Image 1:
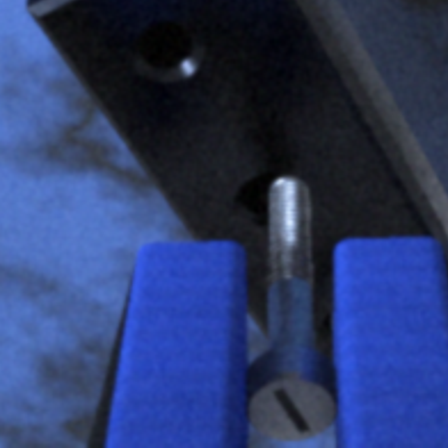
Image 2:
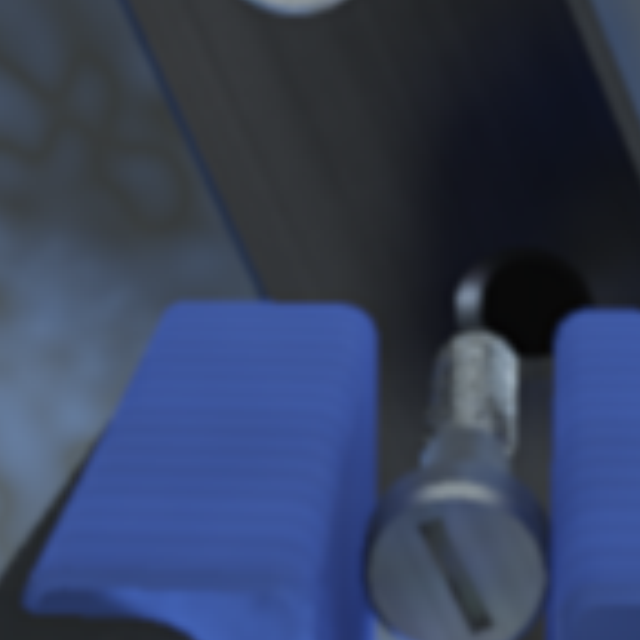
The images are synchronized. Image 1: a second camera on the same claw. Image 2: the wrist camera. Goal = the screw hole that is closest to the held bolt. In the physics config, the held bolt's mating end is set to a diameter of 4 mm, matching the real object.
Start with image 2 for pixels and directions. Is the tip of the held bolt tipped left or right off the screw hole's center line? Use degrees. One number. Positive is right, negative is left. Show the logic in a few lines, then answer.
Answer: Tip at (475, 370)
20 mm back along its center line: (459, 538)
If it were straight, that would be at (371, 528)
The difference has a component of 87.4 px right
At about 24.14 px/mm, that's 87.4 / 24.14 = 3.6 mm
Its tail end leans asin(3.6 / 20) = 10° that way, so its tip points left
=> -10
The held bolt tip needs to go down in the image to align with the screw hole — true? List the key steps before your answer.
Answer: Tip at (475, 370), screw hole at (525, 314)
Gap along the axis ≈ 2.0 mm
Pushed straight in, it lands at (483, 357)
Its miss has a component of 45.7 px down in the image
Scale that way ≈ 19.3 px/mm
Offset = 45.7 / 19.3 = 2.4 mm
=> No
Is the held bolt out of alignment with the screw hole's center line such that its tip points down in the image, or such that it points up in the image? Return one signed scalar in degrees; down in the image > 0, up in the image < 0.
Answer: -1
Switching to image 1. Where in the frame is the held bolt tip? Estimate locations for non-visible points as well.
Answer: (289, 192)
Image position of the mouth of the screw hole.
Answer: (266, 199)
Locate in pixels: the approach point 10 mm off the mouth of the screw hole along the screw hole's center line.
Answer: (284, 277)
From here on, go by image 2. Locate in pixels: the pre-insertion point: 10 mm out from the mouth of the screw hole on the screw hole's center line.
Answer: (483, 381)
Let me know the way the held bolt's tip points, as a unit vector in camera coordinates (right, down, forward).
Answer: [0.05, -0.41, 0.91]
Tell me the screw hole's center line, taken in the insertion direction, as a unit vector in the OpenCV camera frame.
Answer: [0.23, -0.39, 0.89]
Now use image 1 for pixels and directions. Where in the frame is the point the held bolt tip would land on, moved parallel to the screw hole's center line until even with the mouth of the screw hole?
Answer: (285, 178)
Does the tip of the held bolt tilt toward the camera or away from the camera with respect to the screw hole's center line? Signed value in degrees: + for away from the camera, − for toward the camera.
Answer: 2
